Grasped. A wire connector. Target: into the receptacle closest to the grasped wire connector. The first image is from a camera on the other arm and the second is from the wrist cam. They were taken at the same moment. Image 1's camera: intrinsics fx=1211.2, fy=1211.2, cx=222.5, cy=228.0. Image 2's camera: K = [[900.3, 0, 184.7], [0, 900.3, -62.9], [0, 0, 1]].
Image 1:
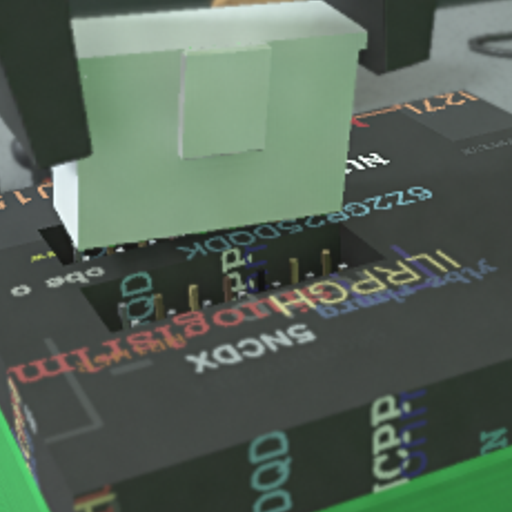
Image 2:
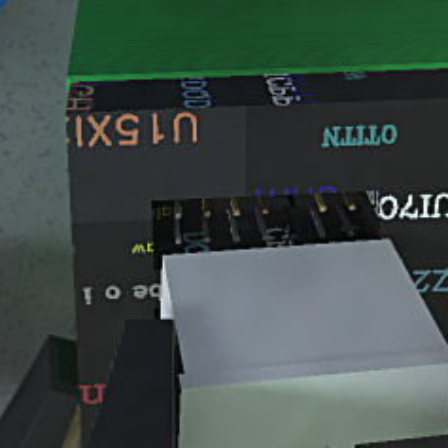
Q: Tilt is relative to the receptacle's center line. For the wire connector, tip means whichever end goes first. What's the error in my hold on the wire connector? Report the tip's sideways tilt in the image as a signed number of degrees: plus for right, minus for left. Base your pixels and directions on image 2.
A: -3°
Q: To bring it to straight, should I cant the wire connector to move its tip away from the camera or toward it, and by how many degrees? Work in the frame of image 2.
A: Tip away from the camera, 7°
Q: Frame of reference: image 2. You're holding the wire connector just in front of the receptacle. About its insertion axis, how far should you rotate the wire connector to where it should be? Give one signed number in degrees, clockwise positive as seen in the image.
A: -2°
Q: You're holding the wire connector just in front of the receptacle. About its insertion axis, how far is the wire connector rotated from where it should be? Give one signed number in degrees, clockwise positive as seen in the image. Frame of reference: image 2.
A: +2°
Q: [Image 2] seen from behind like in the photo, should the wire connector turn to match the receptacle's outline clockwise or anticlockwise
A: anticlockwise
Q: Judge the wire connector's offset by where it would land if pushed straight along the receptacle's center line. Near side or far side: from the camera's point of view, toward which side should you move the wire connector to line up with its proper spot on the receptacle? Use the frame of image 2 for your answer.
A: Near side
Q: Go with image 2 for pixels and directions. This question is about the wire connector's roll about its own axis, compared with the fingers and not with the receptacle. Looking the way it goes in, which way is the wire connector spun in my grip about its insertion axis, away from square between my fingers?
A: Clockwise
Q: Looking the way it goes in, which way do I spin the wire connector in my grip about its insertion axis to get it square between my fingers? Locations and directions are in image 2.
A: Counterclockwise
